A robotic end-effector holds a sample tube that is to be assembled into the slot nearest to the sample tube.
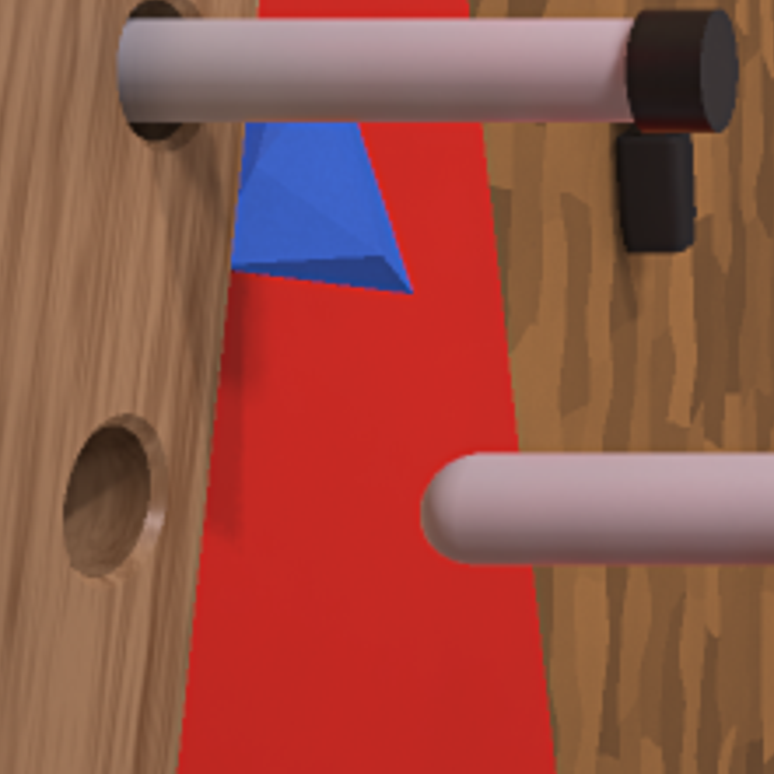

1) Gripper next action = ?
It's lined up and straight, so push it straight in.

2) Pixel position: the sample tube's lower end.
(426, 508)

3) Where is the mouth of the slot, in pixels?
(117, 500)

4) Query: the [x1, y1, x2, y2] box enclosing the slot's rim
[70, 425, 161, 577]

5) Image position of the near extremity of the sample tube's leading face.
(414, 508)

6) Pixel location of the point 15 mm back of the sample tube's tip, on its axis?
(616, 509)

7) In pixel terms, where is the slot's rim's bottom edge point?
(107, 577)

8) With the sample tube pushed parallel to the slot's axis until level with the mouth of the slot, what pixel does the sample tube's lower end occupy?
(110, 508)
